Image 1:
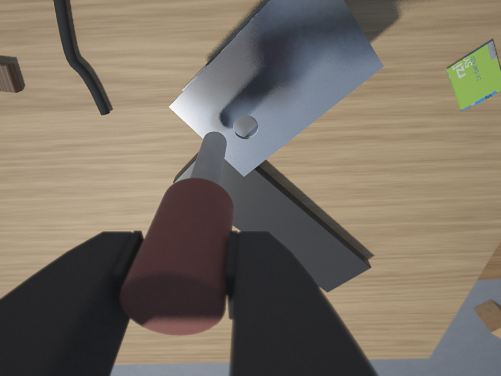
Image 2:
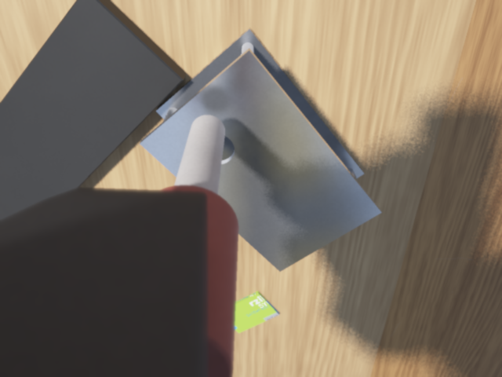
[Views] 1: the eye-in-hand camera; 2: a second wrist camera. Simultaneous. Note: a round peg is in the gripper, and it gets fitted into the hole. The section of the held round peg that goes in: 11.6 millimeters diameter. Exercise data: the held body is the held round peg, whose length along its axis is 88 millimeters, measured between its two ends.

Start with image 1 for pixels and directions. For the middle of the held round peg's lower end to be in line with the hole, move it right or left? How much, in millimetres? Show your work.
Tip at (214, 142), hole at (245, 127)
Gap along the axis ≈ 14.3 mm
Pushed straight in, it lands at (217, 131)
Its miss has a component of 27.0 px left
Scale that way ≈ 1.92 px/mm
Offset = 27.0 / 1.92 = 14.1 mm
So: 14.1 mm right
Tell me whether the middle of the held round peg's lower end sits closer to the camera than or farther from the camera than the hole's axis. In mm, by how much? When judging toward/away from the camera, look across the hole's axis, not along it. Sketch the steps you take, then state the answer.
Image 1: tip at (214, 142), hole at (245, 127)
Image 2: tip at (208, 130), hole at (217, 149)
Let g be the gap along the axis, d the offset away from image 1's camera, and s the offset to the right in image 1
s ≈ -14.1 mm
In image 1 it looks 7.9 mm out along the axis: 0.36 g + 0.92 d + 0.12 s = 7.9
In image 2 it looks -5.8 mm out along the axis: 0.47 g - 0.04 d + 0.88 s = -5.8
Solving: g = 14.5 mm, d = 4.8 mm
So: 4.8 mm farther
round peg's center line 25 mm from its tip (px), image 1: (208, 168)
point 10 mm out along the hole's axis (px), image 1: (245, 135)
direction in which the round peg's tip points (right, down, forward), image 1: [0.00, -0.55, 0.84]
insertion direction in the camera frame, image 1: [0.00, -0.55, 0.84]
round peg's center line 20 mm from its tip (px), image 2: (202, 160)
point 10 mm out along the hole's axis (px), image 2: (215, 162)
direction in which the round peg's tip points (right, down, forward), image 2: [0.00, -0.55, 0.84]
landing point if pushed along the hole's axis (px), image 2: (211, 114)
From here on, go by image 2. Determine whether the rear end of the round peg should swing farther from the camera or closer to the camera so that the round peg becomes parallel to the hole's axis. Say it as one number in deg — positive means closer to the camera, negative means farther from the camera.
0
